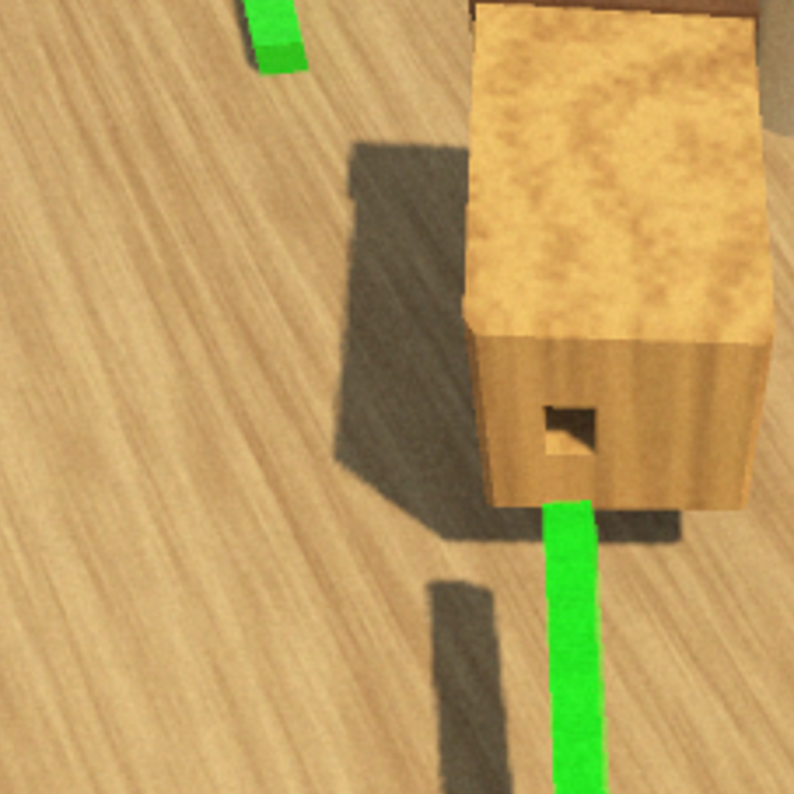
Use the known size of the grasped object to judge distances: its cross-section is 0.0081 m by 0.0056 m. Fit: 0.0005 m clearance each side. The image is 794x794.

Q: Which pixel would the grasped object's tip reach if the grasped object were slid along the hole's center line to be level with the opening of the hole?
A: [570, 423]
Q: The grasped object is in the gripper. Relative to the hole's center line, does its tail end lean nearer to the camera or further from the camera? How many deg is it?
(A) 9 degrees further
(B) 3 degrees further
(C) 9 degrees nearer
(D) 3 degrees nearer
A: A
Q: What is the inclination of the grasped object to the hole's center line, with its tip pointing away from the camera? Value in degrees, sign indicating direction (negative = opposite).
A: -9
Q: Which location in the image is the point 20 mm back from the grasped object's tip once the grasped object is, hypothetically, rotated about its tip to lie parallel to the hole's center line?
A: [570, 663]
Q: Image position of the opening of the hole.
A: [570, 431]
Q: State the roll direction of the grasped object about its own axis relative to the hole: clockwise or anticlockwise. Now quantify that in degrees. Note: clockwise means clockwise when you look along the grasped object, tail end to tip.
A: 6 degrees anticlockwise
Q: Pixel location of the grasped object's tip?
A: [570, 517]
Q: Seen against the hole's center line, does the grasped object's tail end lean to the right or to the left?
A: right
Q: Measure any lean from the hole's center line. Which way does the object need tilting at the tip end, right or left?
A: Right
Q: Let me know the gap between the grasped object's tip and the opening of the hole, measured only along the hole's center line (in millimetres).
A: 14.1
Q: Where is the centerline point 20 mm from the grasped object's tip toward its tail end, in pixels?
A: [577, 674]
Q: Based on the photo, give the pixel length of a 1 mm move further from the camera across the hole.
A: 5.3
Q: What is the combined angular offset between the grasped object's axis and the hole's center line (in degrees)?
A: 9
